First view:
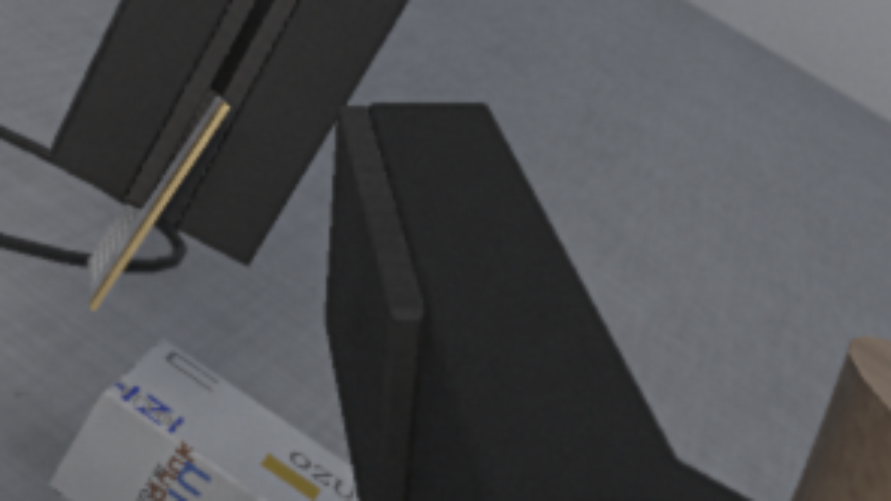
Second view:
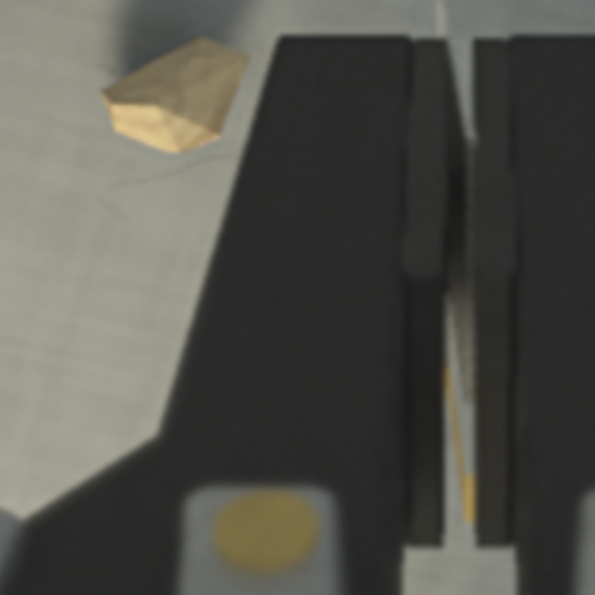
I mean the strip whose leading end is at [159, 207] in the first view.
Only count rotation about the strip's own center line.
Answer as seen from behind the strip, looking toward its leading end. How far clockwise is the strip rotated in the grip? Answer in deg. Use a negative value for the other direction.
-5

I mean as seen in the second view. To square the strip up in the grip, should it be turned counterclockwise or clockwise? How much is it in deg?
clockwise, 5°

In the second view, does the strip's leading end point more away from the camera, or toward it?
away

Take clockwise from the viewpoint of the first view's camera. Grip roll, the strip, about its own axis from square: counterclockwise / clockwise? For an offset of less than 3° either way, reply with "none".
clockwise
